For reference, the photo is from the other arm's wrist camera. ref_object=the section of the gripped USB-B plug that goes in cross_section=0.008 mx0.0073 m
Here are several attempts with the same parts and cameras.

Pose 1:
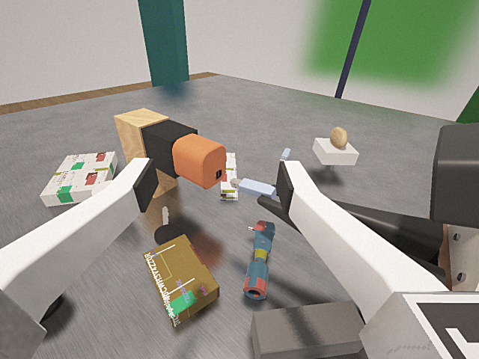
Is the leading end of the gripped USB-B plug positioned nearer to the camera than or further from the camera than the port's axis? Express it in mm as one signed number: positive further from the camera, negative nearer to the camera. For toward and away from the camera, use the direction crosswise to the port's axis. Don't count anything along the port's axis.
1.2
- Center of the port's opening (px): (219, 174)

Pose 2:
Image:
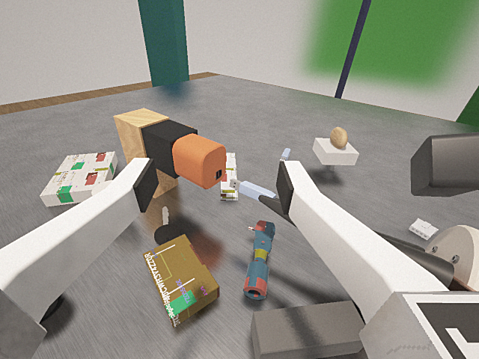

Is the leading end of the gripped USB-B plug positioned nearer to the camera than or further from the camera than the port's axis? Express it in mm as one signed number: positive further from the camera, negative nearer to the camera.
1.5
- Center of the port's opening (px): (219, 174)

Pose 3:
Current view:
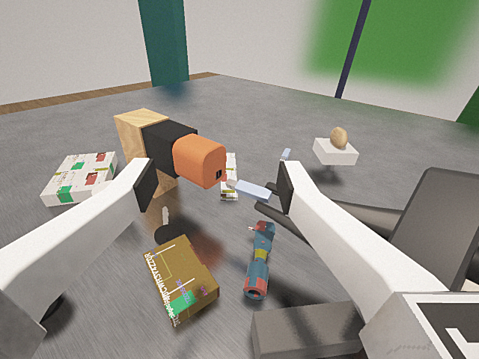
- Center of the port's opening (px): (219, 174)

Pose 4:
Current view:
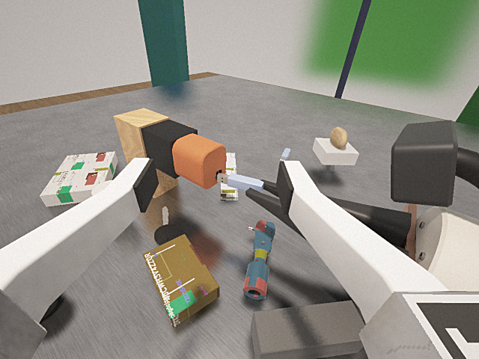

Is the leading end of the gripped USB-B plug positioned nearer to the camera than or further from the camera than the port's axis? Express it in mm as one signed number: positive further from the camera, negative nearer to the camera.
-2.7
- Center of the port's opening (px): (219, 174)

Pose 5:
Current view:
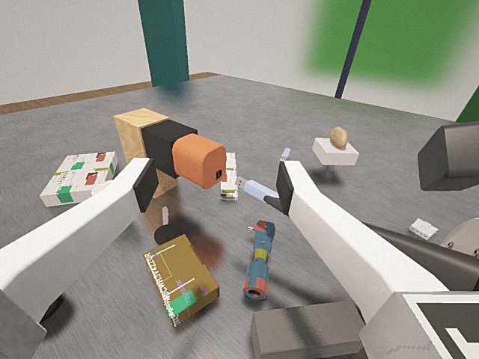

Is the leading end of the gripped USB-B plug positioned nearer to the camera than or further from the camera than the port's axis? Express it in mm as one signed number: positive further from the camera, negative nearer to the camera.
-1.1
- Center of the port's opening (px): (219, 174)
